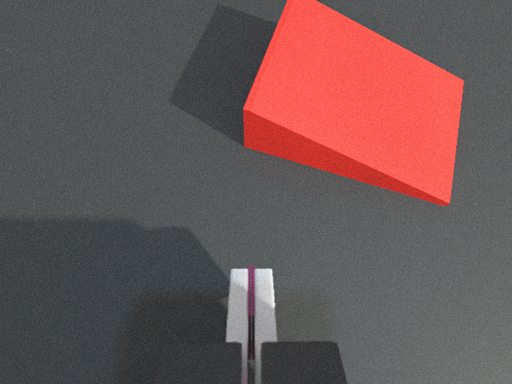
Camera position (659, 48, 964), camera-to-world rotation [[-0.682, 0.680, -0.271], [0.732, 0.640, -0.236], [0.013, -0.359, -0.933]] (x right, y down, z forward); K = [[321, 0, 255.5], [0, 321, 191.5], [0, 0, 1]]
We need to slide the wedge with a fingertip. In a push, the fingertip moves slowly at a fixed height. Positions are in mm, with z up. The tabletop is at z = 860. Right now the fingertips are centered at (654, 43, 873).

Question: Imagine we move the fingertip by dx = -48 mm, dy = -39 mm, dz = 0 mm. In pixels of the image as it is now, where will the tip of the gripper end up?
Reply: (265, 100)

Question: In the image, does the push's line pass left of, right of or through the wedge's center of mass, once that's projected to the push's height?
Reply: Left of it

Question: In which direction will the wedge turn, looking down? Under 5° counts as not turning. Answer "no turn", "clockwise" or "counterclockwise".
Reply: clockwise

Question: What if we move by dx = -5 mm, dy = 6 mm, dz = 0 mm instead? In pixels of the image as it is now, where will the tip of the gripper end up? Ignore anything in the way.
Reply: (279, 288)
